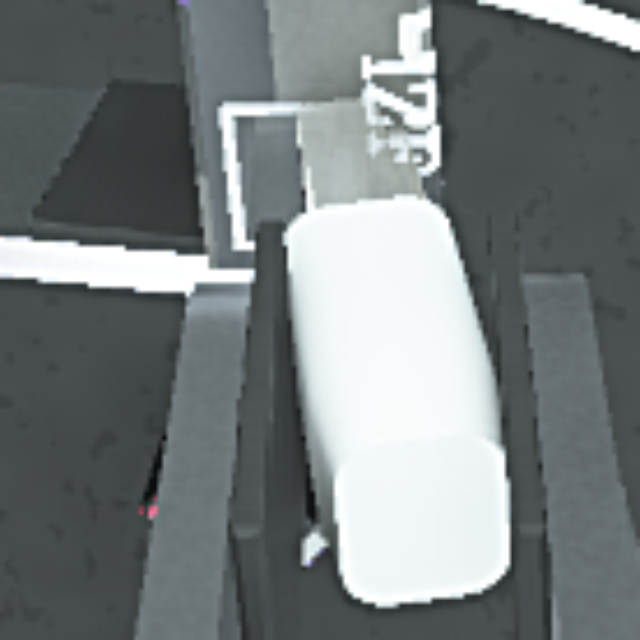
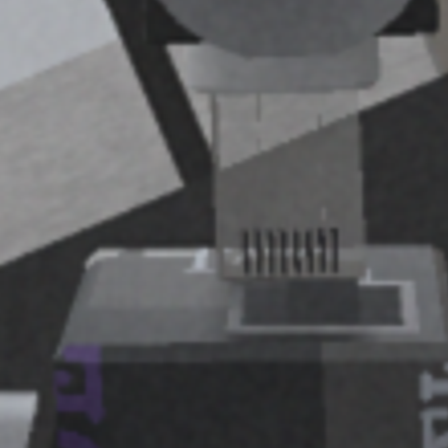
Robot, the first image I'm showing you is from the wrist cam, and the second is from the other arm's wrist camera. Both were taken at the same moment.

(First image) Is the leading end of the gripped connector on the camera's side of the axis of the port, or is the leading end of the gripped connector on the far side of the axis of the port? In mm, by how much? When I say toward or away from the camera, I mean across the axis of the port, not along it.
Camera's side, 3 mm
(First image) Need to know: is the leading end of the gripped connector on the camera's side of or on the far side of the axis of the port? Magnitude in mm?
Camera's side, 3 mm
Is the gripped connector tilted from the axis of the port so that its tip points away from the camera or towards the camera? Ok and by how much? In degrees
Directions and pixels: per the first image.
Away, 1.1 degrees
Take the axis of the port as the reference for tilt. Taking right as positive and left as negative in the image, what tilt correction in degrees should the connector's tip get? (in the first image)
9.0°
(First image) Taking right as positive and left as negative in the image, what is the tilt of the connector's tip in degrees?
-9.0°
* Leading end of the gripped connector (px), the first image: (339, 159)
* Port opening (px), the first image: (283, 177)
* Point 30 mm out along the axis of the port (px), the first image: (264, 452)
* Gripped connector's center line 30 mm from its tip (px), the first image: (402, 430)
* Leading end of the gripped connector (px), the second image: (292, 270)
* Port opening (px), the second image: (322, 306)
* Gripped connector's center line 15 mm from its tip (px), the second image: (284, 83)
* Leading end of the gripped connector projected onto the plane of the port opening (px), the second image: (293, 281)
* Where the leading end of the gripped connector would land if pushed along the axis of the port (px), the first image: (340, 152)
